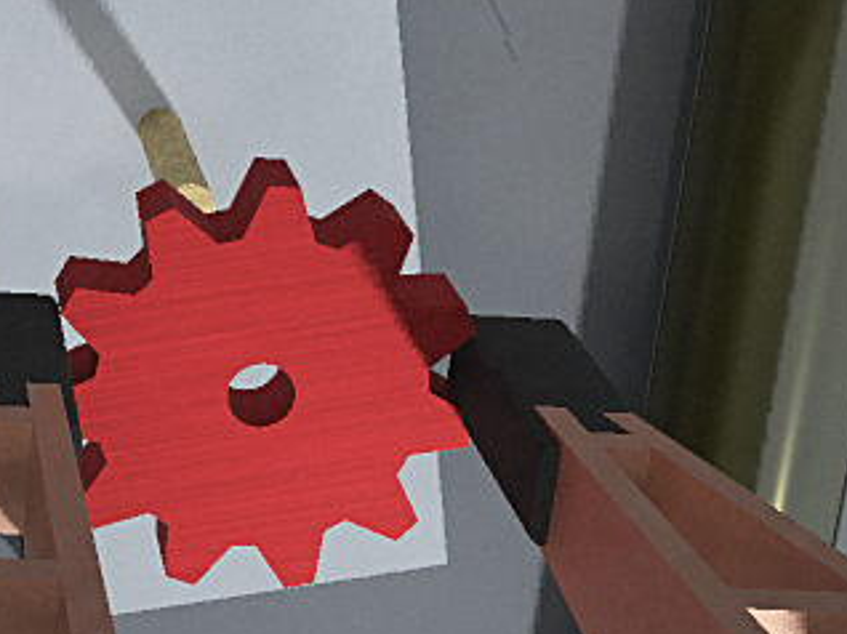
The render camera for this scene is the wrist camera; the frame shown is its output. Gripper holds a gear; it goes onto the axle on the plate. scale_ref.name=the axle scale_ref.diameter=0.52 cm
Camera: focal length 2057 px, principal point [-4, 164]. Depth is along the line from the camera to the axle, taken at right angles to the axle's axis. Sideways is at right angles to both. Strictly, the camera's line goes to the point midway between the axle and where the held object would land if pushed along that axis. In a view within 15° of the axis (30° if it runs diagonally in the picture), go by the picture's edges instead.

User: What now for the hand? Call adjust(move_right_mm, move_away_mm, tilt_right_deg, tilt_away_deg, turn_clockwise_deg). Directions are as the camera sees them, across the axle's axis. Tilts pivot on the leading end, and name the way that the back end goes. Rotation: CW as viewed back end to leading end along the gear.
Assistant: adjust(0.1, -0.1, 0, 0, 0)
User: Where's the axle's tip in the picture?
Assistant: [190, 207]
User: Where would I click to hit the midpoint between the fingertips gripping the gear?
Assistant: [253, 347]
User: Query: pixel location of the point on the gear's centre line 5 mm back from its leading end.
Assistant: [256, 383]
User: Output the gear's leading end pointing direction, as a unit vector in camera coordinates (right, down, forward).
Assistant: [-0.04, -0.31, 0.95]
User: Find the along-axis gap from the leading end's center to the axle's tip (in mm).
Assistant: 39 mm
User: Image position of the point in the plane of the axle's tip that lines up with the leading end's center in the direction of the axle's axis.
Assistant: [189, 209]
